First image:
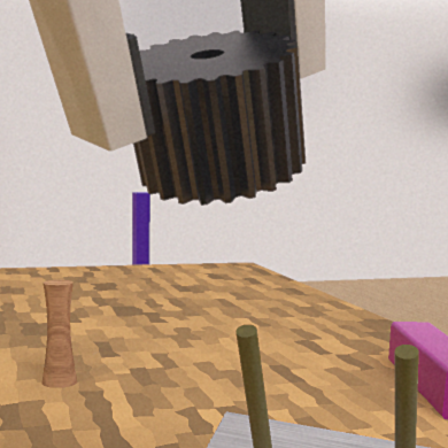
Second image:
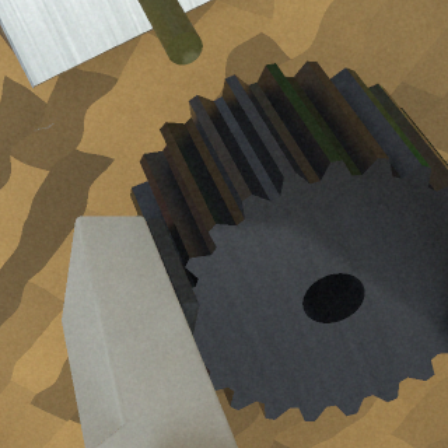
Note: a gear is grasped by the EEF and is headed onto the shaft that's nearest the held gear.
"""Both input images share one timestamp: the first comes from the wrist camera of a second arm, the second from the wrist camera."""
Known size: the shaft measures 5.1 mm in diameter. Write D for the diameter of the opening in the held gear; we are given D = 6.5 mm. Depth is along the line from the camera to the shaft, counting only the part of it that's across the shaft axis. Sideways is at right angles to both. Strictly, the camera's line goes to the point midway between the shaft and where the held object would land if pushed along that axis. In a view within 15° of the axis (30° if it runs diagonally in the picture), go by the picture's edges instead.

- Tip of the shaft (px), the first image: [246, 330]
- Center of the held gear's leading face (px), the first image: [223, 167]
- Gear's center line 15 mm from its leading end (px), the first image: [212, 94]
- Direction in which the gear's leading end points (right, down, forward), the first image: [0.11, 0.83, 0.55]
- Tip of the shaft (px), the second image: [184, 48]
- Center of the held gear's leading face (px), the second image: [271, 191]
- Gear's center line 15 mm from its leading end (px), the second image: [311, 259]
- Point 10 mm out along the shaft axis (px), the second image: [201, 78]
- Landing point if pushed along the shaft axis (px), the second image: [188, 46]
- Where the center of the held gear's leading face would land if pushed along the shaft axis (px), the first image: [246, 332]
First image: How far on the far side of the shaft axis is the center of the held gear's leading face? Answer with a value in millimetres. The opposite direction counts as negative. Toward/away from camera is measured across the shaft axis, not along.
-1
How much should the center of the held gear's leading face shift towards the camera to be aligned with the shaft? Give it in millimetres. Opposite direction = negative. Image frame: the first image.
-1
